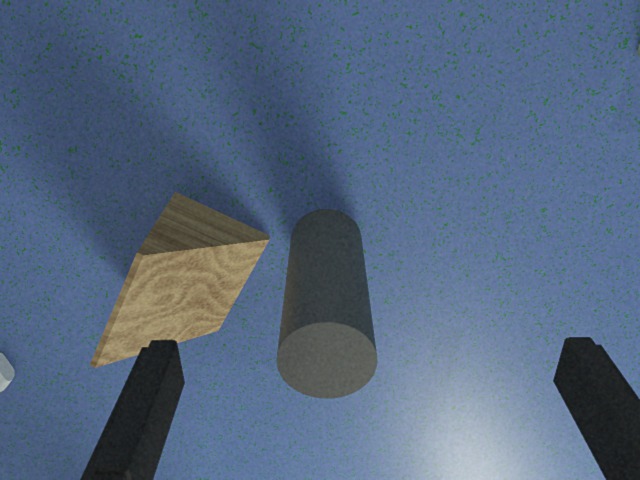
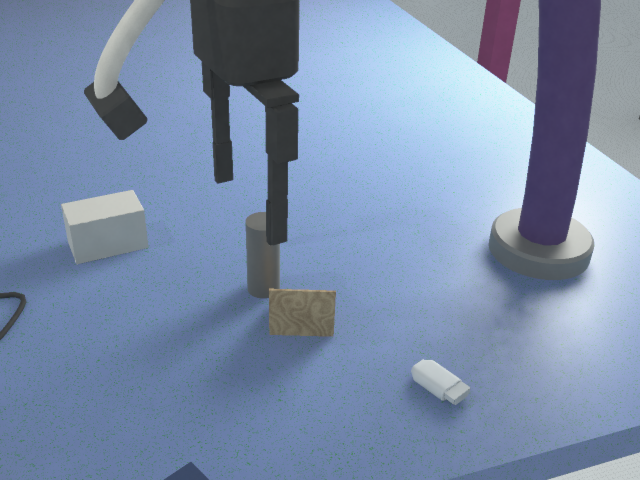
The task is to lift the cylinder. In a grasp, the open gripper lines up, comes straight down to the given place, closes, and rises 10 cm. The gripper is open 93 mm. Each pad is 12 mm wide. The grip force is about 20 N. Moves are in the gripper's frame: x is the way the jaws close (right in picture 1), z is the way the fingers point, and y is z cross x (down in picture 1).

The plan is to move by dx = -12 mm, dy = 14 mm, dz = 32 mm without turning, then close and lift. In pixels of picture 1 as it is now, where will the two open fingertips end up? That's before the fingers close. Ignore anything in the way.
(175, 324) and (469, 322)

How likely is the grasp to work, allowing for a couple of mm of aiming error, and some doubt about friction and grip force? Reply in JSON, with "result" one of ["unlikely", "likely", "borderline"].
{"result": "likely"}
